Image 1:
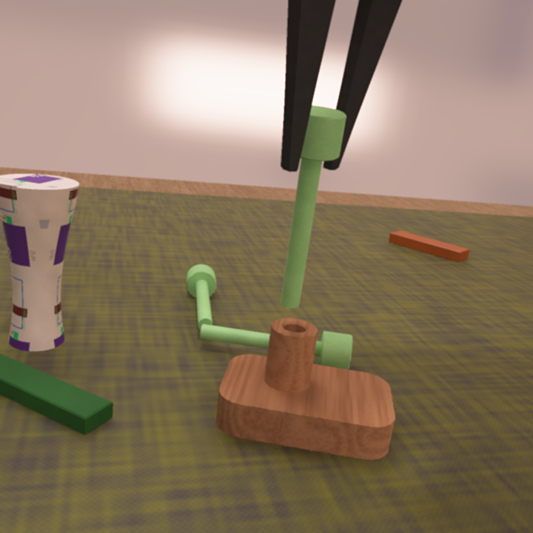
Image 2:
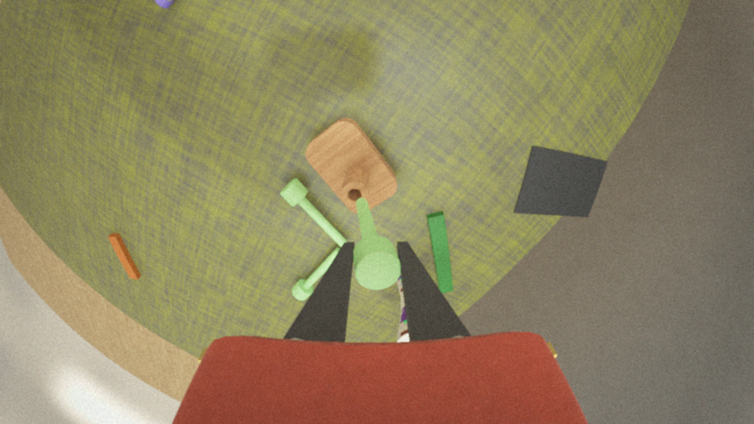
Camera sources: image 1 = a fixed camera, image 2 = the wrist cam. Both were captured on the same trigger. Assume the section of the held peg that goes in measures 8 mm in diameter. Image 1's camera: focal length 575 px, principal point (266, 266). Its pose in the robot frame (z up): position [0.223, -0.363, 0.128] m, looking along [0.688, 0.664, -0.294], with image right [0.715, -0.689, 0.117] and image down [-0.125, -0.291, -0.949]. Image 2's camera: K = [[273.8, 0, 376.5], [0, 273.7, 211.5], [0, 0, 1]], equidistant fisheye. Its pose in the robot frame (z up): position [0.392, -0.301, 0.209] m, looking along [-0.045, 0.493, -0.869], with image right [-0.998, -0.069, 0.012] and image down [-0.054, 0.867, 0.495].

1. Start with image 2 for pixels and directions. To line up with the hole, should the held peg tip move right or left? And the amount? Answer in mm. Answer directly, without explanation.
left, 5.5 mm
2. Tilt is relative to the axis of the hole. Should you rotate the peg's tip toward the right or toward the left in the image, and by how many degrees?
Toward the right, 6°
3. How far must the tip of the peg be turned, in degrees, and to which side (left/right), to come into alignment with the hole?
6 degrees, right
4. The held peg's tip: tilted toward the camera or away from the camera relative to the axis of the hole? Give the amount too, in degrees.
away, 7°
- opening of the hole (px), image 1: (294, 326)
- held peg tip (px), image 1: (289, 303)
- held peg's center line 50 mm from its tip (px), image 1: (306, 191)
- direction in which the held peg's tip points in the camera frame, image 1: [-0.11, 0.89, 0.45]
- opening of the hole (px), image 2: (354, 195)
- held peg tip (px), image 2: (361, 203)
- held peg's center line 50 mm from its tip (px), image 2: (370, 238)
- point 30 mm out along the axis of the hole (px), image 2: (351, 216)
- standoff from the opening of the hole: 12.1 mm
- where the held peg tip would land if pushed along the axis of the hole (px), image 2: (362, 195)
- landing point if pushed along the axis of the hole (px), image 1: (286, 329)
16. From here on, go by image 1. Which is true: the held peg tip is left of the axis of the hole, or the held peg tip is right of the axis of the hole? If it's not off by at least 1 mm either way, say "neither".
left
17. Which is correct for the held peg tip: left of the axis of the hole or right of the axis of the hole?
left
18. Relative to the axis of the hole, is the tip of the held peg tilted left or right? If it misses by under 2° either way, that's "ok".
ok
